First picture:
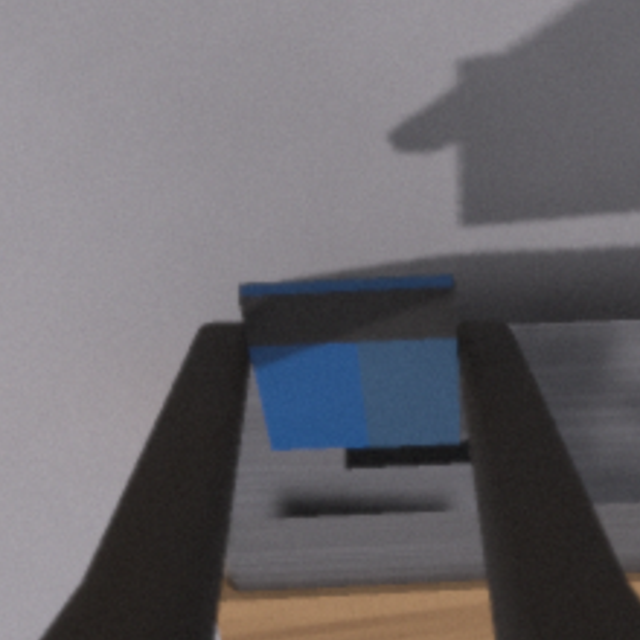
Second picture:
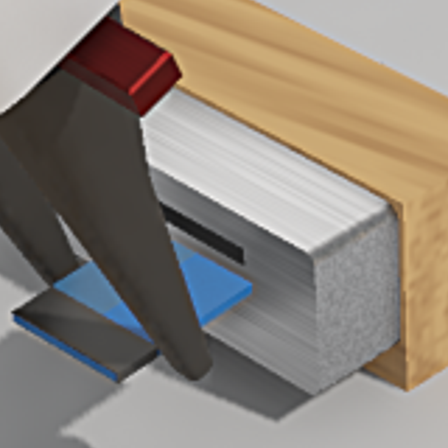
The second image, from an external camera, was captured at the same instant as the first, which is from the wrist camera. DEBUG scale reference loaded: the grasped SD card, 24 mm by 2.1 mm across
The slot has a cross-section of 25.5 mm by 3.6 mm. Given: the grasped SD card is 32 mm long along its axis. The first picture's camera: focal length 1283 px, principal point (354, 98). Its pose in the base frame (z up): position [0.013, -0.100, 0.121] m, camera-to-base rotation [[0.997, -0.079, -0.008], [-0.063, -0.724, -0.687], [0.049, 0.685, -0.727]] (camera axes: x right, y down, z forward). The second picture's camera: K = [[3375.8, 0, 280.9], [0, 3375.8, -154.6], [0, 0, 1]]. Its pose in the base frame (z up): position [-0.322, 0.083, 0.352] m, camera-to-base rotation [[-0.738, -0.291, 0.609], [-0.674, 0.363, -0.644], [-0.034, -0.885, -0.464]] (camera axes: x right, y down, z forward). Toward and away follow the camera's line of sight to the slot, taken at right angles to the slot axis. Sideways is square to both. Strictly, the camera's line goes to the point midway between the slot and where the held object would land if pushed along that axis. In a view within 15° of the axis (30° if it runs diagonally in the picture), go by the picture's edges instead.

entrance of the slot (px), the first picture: (440, 453)
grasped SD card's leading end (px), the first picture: (365, 440)
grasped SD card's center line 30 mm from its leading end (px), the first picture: (347, 295)
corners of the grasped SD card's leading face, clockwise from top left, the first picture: (272, 437), (459, 429), (460, 444), (271, 451)
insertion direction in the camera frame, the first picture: [0.00, 0.73, 0.69]
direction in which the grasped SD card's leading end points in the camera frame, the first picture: [0.07, 0.72, 0.69]
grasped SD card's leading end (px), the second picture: (199, 259)
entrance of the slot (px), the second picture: (192, 228)
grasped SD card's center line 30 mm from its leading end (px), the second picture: (72, 342)
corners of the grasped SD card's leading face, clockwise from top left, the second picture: (147, 225), (253, 283), (253, 293), (147, 235)
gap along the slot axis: 7.6 mm
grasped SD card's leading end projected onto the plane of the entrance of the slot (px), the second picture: (232, 240)
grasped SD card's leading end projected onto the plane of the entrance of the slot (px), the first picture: (365, 472)
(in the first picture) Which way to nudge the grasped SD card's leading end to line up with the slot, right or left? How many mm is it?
right, 9.8 mm
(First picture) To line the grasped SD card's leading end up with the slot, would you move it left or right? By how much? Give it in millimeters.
right, 9.8 mm
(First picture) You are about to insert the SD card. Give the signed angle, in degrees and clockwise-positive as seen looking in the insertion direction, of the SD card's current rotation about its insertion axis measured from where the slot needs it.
+2.8°
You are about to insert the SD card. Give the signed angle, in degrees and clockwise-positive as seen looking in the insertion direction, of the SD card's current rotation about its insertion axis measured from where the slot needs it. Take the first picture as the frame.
+2.8°
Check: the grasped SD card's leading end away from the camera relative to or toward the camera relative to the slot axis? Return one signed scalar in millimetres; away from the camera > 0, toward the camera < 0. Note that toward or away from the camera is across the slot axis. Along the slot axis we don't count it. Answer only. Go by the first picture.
-3.6
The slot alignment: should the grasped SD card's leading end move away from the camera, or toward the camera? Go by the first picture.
away
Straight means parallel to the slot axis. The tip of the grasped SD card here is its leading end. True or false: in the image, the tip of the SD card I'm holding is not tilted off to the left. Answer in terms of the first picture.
True
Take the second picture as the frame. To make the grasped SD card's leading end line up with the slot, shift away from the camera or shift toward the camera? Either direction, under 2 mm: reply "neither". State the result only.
away
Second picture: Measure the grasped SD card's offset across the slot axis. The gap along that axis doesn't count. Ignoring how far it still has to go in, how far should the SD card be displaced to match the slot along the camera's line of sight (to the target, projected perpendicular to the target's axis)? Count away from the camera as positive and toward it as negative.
+9.1 mm
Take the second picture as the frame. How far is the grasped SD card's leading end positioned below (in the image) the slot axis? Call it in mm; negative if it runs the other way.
5.0
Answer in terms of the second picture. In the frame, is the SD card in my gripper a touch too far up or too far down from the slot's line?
down
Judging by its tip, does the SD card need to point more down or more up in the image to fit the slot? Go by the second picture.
down
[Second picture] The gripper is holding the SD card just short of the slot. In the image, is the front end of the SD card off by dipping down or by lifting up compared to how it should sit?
up
